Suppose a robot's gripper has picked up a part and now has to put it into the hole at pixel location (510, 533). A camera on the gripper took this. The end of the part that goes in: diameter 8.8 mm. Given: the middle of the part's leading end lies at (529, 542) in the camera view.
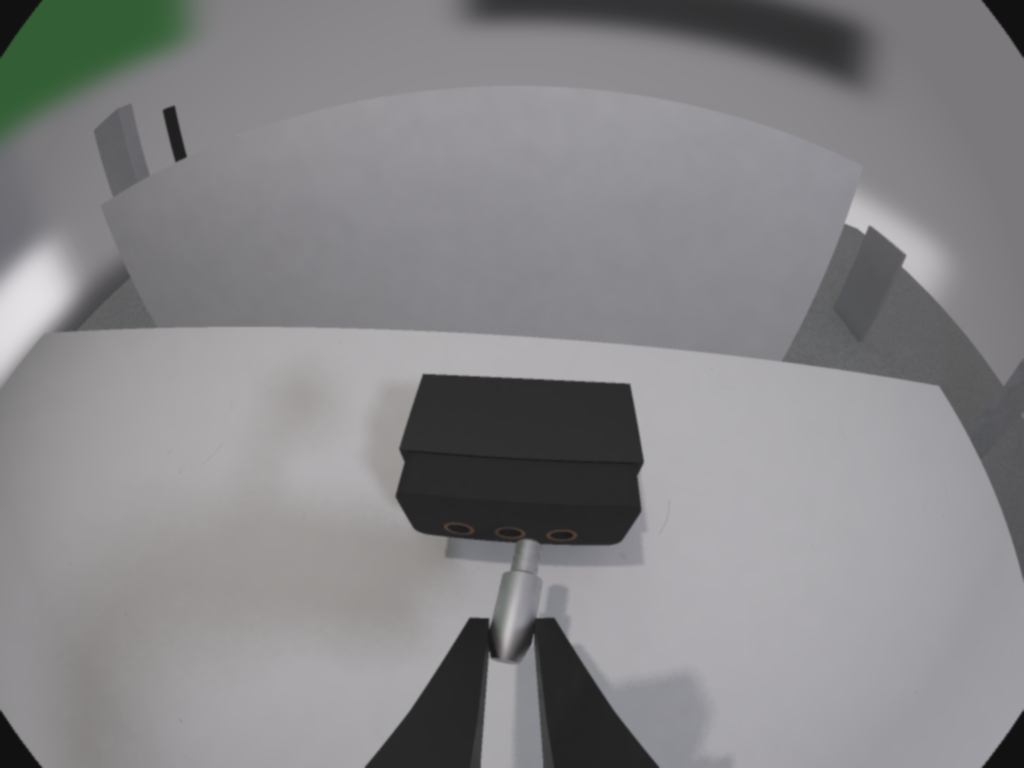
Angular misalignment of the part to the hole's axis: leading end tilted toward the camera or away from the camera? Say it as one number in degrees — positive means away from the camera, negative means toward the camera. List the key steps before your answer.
If it were straight, the part would be seen about 70° from end-on
It's seen about 63° from end-on
Its rear end leans 70 - 63 = 7° toward the camera, so its leading end points away from the camera
Answer: 7
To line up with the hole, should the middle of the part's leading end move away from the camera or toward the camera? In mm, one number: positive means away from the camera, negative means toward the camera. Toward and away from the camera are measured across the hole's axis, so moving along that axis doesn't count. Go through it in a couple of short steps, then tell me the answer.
Leading end at (529, 542), hole at (510, 533)
Gap along the axis ≈ 10.0 mm
Pushed straight in, it lands at (531, 516)
Its miss has a component of 17.9 px toward the camera
Scale that way ≈ 1.01 px/mm
Offset = 17.9 / 1.01 = 17.7 mm
Answer: 17.7
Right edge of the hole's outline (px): (521, 533)
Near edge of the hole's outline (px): (510, 528)
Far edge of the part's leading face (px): (529, 546)
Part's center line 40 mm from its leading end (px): (506, 654)
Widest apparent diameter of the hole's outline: 24 px
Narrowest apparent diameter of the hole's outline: 8 px
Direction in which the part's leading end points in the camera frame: [0.19, -0.62, 0.76]
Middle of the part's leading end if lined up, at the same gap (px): (508, 556)
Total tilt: 9°
